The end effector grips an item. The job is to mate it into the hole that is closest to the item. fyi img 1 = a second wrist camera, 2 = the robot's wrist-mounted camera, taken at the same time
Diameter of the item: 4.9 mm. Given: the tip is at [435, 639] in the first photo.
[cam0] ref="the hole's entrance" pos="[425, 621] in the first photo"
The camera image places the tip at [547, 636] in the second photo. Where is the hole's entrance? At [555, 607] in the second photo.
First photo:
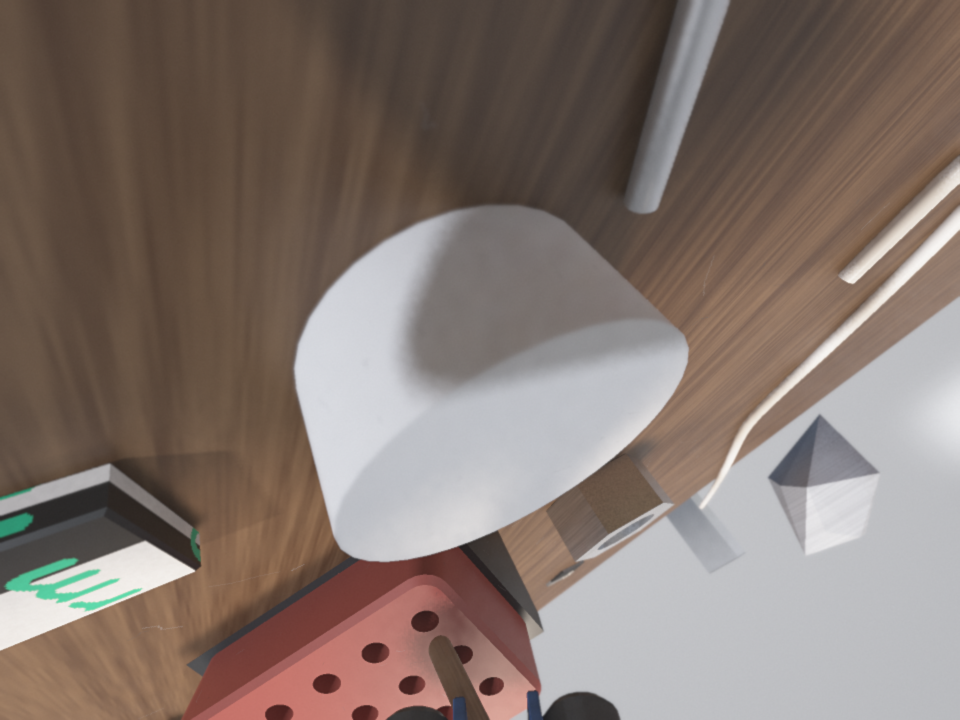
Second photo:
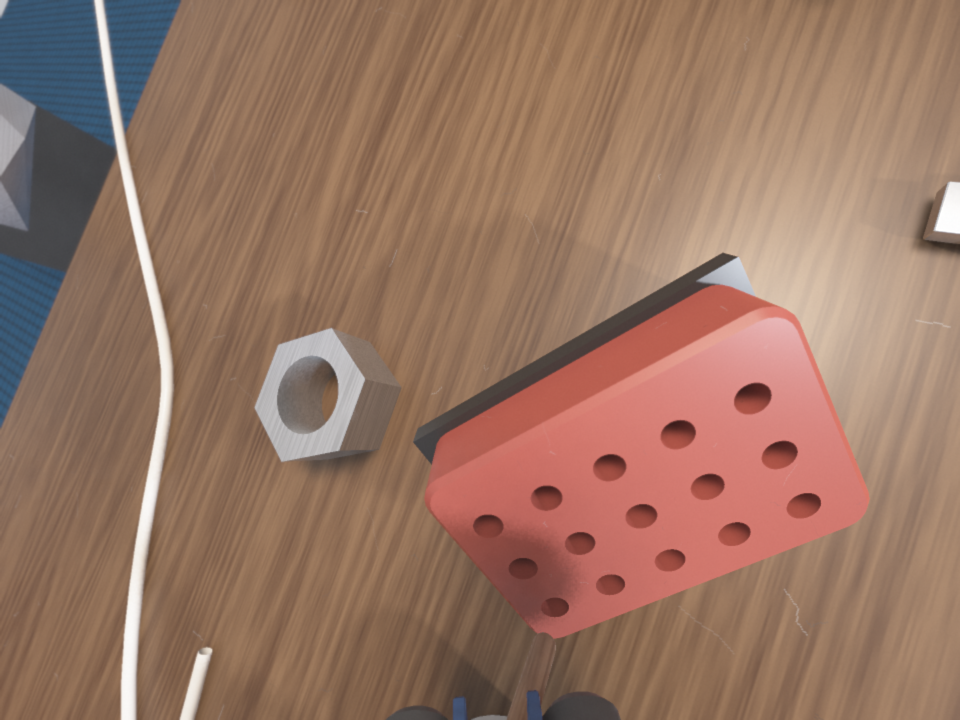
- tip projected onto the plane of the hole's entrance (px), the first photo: [435, 616]
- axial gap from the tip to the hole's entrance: 5.6 mm

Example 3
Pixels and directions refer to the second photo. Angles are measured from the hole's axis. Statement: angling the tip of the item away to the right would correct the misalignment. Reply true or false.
false

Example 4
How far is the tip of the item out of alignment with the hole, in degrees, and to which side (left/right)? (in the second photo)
21.3 degrees, right
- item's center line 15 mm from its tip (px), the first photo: [469, 710]

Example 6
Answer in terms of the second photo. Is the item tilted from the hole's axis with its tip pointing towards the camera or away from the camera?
away

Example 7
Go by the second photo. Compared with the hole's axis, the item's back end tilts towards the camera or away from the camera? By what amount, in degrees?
towards, 4.8°

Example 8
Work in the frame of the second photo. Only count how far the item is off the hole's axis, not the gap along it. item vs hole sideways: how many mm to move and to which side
2.4 mm, right

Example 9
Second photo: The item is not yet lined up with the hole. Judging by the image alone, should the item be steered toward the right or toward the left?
Toward the right
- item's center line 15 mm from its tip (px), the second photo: [524, 710]
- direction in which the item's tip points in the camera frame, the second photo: [0.41, -0.32, 0.86]
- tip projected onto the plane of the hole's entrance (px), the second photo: [544, 611]

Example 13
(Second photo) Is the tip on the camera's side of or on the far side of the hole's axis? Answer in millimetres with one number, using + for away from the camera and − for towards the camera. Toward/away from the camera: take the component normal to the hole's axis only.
0.9

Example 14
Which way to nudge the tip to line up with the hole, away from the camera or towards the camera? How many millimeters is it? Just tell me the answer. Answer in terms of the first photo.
away, 1.3 mm

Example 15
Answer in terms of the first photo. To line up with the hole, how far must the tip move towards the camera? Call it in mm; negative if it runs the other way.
-1.3
